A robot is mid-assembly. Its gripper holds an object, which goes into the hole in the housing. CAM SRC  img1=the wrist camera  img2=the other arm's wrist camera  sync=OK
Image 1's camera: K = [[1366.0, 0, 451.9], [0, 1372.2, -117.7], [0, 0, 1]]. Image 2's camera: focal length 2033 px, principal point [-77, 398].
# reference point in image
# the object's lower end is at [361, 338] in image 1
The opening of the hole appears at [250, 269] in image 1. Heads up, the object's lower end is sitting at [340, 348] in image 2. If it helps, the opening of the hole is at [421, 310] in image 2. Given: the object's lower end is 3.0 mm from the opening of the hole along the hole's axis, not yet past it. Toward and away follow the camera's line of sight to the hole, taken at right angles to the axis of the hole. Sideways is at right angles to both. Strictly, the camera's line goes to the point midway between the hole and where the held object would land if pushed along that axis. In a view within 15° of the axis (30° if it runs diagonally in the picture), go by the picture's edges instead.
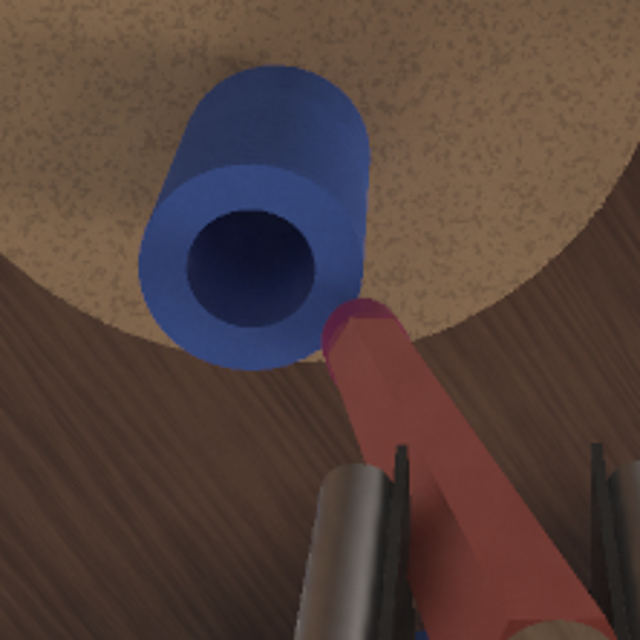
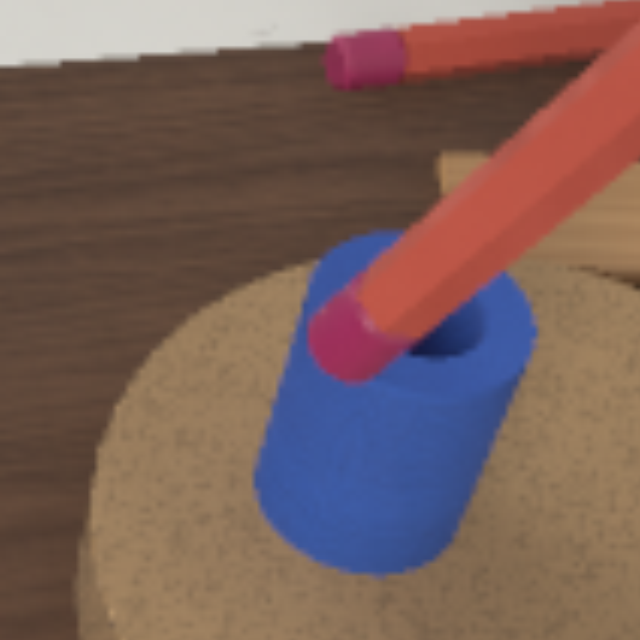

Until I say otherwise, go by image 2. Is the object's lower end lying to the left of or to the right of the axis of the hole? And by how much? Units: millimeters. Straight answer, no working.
7.4 mm left
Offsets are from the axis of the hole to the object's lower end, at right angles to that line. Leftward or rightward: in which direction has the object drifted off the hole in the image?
Leftward
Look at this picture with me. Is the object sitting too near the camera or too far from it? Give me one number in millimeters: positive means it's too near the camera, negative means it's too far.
+13.6 mm
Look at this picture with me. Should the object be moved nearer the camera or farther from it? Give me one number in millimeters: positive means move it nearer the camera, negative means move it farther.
-13.6 mm
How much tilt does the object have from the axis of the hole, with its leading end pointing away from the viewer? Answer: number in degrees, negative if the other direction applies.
7
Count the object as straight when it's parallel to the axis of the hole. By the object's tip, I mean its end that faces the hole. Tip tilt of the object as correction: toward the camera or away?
As correction, the tip should be tilted 7° toward the camera.
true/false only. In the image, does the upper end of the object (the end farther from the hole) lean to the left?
false
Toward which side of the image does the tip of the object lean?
Left
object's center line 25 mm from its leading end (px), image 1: [383, 382]
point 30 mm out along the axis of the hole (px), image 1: [217, 416]
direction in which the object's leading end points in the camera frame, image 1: [-0.16, 0.15, 0.98]
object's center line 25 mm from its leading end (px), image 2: [464, 241]
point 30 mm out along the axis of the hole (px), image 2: [490, 116]
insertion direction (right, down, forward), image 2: [-0.07, 0.67, 0.74]
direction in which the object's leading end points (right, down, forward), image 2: [-0.35, 0.43, 0.83]
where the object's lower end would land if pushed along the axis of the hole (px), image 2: [334, 366]
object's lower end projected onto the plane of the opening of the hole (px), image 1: [361, 325]
